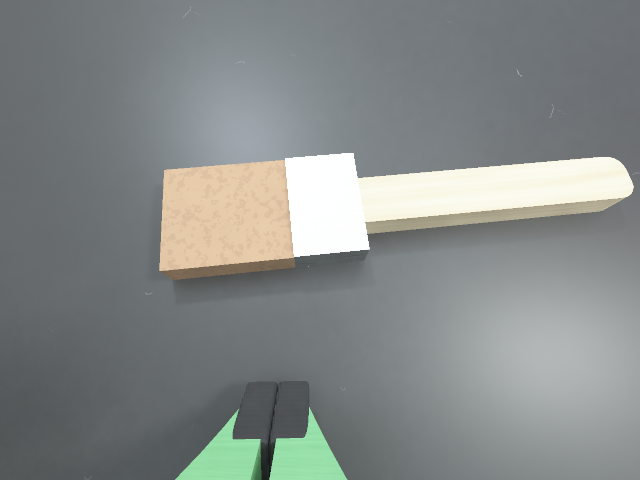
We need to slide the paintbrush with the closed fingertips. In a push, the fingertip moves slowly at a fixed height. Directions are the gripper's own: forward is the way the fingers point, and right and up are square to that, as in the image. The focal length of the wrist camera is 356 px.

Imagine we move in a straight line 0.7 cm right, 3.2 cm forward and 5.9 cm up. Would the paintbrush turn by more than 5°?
Yes.

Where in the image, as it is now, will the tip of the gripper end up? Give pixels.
(300, 207)

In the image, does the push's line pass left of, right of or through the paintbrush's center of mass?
Left of it

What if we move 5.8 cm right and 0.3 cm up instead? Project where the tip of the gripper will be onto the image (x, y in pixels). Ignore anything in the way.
(467, 392)

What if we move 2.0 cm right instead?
(343, 403)
